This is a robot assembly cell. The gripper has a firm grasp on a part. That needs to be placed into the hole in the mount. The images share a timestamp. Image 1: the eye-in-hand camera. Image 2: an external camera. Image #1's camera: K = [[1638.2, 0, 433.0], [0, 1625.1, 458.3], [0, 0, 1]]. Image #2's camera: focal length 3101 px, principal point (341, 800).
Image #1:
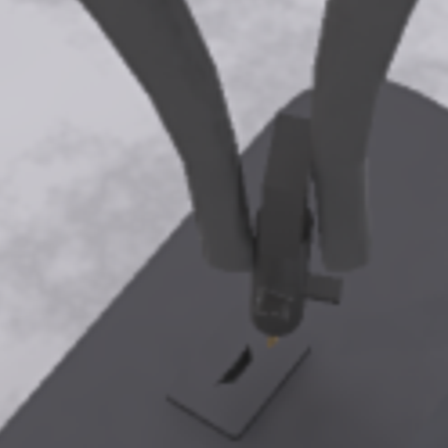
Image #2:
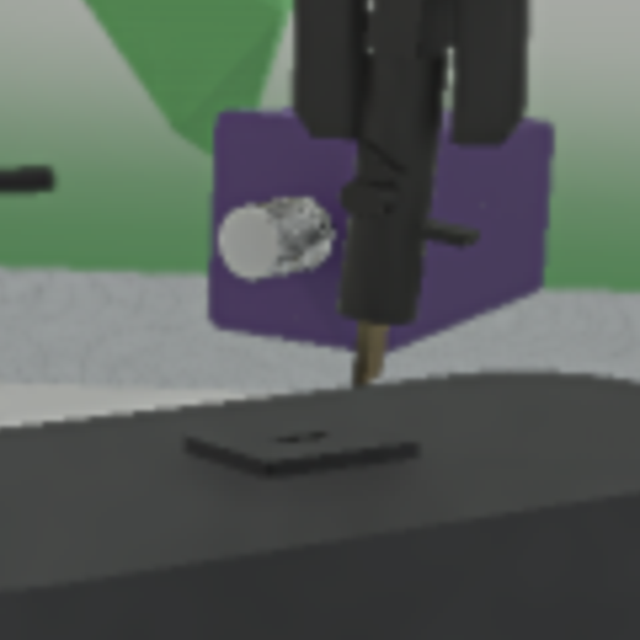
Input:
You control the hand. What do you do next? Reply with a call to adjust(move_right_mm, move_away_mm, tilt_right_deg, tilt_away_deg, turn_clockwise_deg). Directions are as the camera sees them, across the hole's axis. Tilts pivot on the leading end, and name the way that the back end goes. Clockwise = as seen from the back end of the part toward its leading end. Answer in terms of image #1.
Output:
adjust(-4.5, -1.7, -5, 4, 26)
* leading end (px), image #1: (274, 331)
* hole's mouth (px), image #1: (238, 367)
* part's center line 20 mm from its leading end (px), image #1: (282, 245)
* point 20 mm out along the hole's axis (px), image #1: (226, 275)
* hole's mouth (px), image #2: (302, 437)
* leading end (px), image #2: (368, 380)
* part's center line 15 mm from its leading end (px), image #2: (393, 182)
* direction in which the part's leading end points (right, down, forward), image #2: [-0.12, 0.91, 0.40]
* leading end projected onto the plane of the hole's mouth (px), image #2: (364, 437)
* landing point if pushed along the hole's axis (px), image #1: (276, 350)
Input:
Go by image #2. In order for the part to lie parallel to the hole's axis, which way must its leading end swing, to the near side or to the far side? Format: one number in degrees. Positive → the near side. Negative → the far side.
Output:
5
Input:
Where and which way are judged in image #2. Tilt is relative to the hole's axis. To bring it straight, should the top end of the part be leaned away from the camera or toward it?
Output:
Lean it 5 degrees away from the camera.
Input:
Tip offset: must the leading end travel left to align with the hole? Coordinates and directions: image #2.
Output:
yes
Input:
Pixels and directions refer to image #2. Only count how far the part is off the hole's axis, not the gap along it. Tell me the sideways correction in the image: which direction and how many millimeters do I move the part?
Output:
Left, 4.7 mm
